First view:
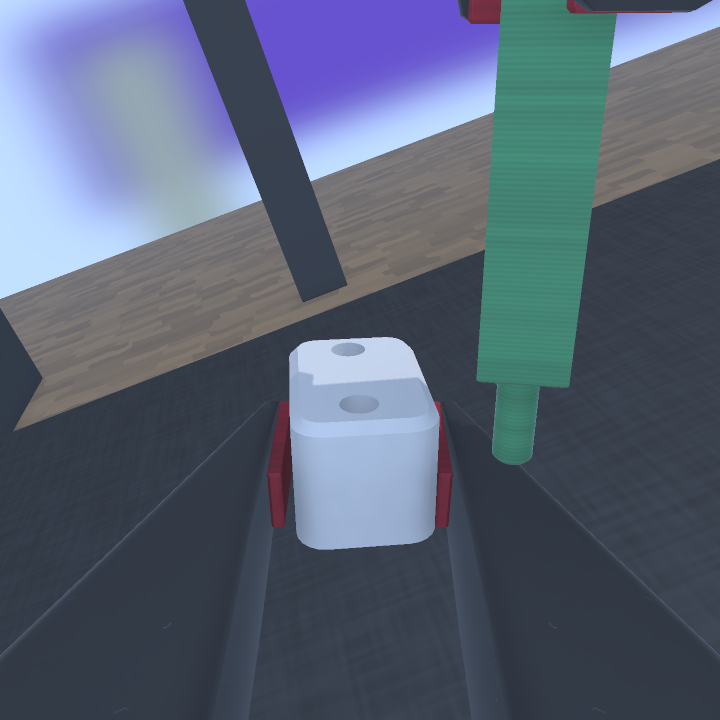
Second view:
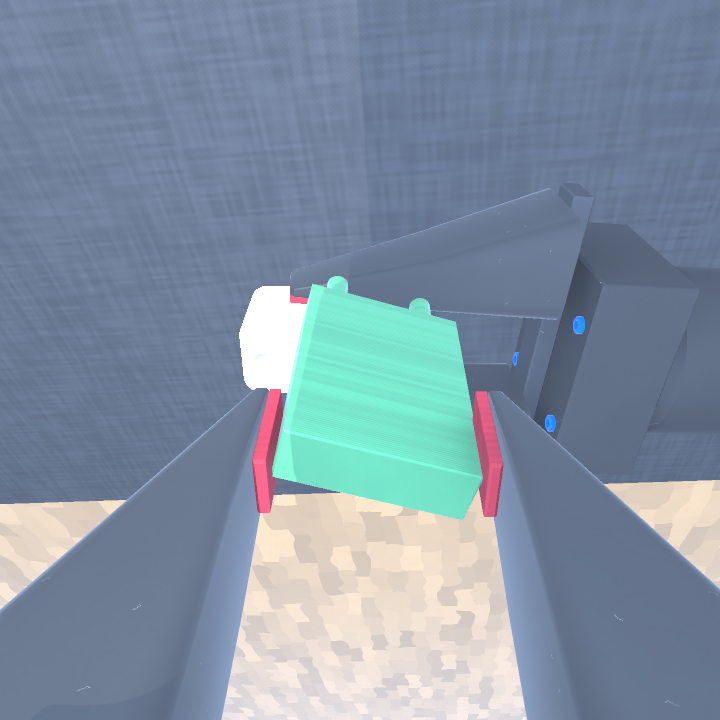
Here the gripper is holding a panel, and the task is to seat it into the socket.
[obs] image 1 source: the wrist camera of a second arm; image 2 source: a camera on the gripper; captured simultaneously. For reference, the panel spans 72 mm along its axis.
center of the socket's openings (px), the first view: [353, 374]
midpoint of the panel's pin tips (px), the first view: [510, 417]
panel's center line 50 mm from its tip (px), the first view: [542, 63]
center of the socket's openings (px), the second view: [304, 363]
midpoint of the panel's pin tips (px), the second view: [378, 295]
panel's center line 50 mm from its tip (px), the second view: [377, 404]
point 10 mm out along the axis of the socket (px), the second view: [301, 383]
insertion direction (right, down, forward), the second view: [0.03, -0.52, 0.85]
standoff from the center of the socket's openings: 1 mm
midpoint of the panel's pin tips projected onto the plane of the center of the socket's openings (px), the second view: [378, 293]
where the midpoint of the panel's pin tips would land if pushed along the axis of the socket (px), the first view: [509, 425]
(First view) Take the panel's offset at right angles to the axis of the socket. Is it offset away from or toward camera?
Toward
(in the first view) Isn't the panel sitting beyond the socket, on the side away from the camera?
No
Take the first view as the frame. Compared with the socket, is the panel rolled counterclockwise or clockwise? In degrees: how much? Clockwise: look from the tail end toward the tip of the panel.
clockwise, 16°
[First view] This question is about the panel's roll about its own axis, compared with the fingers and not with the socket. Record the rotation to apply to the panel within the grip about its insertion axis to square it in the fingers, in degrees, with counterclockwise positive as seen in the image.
+16°
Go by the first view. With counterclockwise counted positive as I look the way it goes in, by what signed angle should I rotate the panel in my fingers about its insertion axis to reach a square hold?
16°
